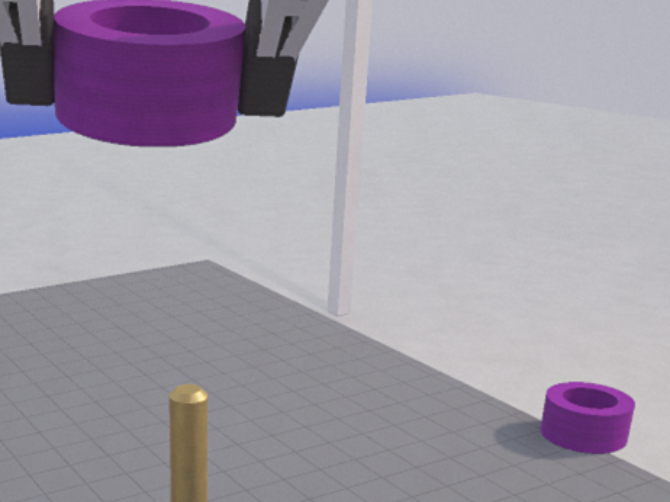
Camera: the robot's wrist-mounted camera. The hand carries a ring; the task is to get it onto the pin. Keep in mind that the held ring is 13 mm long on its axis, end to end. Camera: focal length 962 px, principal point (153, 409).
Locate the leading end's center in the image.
(145, 116)
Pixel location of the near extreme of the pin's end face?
(188, 394)
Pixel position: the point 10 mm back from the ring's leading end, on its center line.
(149, 43)
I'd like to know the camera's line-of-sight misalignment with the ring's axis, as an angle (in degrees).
72°
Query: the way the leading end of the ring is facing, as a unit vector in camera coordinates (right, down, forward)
[-0.05, 0.82, 0.57]
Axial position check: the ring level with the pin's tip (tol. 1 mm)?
No
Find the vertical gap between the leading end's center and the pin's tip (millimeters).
48.9 mm
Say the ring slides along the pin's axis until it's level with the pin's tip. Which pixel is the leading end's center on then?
(152, 428)
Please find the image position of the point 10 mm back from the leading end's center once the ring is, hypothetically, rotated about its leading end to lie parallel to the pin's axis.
(144, 41)
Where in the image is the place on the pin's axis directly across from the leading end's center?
(187, 101)
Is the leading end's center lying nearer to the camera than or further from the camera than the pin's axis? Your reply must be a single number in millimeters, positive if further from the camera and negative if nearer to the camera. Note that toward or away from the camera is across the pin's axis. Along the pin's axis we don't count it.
-15.7
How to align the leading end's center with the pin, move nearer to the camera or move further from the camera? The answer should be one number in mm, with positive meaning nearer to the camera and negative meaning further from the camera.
-15.7
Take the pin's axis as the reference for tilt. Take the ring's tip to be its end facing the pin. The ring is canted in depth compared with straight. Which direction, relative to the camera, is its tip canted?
Away from the camera
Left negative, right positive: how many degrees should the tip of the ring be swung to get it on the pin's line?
4°
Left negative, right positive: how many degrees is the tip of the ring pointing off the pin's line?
-4°
